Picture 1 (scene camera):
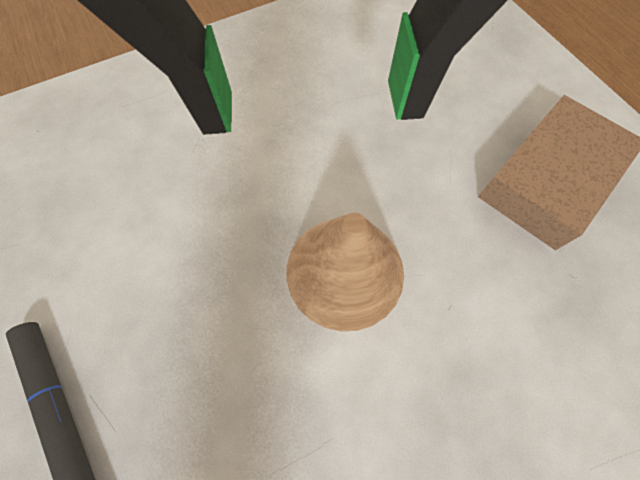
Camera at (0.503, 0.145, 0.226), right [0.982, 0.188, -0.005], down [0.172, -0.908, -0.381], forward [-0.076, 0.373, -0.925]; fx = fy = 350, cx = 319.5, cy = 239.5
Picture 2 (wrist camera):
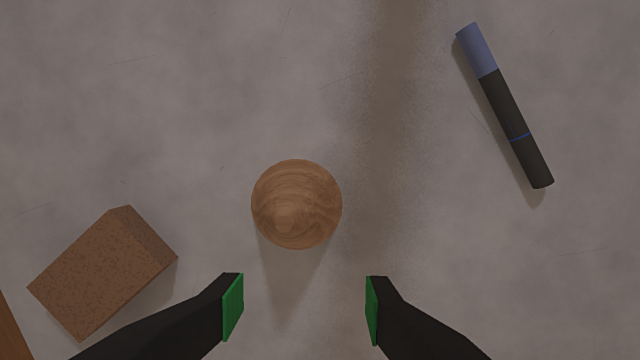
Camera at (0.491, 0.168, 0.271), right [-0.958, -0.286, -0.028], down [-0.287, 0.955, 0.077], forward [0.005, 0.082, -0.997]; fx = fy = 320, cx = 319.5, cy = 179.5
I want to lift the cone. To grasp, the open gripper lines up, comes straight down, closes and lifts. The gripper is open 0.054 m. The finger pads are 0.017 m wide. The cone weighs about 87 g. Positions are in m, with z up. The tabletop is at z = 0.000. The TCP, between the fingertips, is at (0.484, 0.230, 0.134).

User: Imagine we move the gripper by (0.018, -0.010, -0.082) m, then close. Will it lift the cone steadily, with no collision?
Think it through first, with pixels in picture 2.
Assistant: Open fingertips: (254, 221) and (331, 222)
Their height above the table: 0.052 m
Way in: clear.
The fingers overlap it by 0.025 m from their tips.
Width at the pads: 0.032 m
Once gripped, the pads press on it about 25° from head-on.
Weight: about 87 g
Center of mass: (293, 209), 0.003 m horizontally from the middle of where it's gripped
The pads can hold that.
Answer: Yes

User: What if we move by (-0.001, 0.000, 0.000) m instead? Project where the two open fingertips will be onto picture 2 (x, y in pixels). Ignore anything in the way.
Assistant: (246, 292) and (368, 295)

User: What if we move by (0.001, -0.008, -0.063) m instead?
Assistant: (272, 238) and (356, 240)

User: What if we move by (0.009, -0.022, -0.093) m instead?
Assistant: (274, 206) and (348, 207)

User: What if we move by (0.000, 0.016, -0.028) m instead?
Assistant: (249, 297) and (350, 299)
